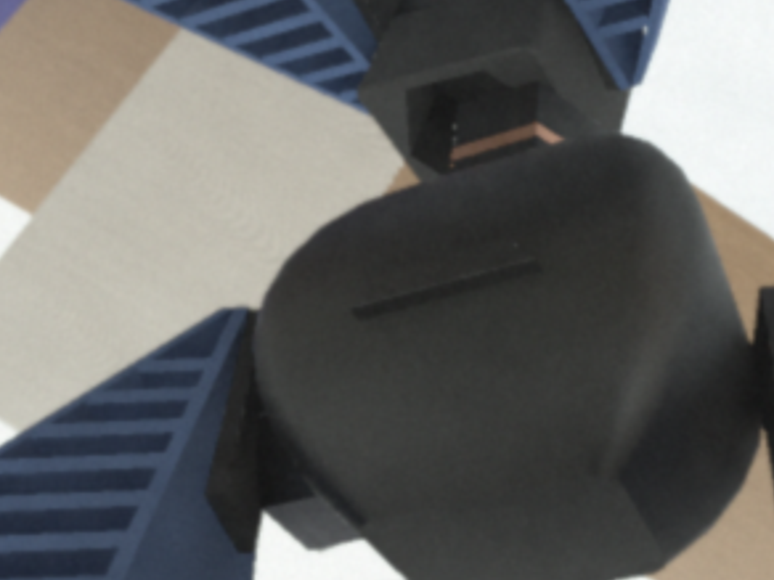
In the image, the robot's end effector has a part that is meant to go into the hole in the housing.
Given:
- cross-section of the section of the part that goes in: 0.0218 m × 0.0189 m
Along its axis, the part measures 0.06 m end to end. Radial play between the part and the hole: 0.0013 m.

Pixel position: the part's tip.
(525, 145)
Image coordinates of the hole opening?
(483, 140)
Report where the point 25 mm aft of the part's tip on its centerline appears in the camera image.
(522, 281)
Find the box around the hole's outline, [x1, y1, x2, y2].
[405, 72, 562, 199]
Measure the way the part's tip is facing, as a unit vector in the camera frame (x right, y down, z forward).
[-0.02, -0.77, 0.64]
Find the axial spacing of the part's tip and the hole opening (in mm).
3
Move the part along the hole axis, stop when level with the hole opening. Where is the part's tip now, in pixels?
(529, 131)
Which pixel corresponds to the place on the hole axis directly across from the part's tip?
(478, 153)
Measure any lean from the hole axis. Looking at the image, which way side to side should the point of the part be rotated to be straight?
Right
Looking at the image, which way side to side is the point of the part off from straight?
Left
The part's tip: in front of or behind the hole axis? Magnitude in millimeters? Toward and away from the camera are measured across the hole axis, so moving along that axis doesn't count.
5 mm in front
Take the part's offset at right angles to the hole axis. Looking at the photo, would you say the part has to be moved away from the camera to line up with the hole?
Yes
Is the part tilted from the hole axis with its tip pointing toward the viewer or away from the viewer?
Away
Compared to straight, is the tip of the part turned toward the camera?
No
